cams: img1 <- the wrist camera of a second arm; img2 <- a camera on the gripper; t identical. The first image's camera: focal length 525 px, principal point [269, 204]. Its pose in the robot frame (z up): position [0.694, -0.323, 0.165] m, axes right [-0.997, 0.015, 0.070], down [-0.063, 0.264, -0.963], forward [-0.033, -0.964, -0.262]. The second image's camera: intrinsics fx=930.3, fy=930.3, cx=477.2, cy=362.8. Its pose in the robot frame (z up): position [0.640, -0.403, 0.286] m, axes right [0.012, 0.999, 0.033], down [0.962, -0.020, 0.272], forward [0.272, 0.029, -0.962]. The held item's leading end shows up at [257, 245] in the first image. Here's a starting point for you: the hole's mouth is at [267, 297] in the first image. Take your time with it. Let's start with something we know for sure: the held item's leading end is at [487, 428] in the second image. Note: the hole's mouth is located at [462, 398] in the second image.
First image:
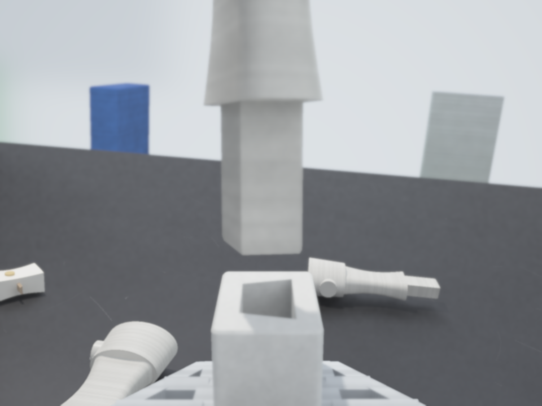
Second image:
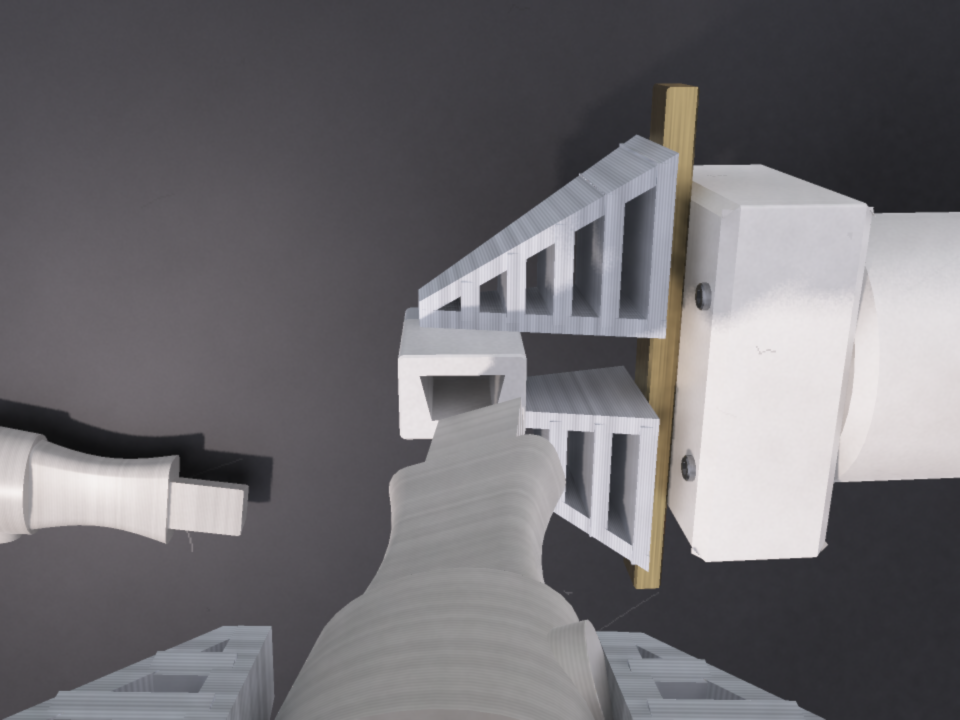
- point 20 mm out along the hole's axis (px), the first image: [267, 177]
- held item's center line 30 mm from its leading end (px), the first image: [256, 38]
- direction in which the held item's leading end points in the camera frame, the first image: [0.00, 0.99, 0.14]
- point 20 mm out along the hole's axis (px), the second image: [464, 445]
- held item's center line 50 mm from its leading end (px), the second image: [454, 599]
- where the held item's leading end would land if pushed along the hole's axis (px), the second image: [485, 405]
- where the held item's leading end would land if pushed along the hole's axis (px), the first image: [258, 308]

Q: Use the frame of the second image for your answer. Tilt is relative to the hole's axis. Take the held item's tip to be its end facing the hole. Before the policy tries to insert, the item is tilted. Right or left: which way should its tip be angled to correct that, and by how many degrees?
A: Left, 7 degrees

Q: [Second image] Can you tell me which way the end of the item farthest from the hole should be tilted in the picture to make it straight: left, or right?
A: Right

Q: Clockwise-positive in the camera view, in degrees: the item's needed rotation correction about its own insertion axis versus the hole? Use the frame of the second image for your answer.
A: 19°

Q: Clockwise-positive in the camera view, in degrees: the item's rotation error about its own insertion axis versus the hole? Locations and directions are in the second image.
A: -19°

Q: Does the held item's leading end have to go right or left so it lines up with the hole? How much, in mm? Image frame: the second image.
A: left, 4.0 mm

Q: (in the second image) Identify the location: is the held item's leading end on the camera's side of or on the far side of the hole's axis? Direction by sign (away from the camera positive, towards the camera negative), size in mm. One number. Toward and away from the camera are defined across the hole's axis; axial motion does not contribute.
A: 1.7

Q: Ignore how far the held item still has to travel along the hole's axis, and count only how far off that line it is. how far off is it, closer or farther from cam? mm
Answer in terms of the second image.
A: farther, 1.7 mm

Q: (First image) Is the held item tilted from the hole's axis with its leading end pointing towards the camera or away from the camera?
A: towards

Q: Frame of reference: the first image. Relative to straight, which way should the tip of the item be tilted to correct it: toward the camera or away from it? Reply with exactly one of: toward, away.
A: away
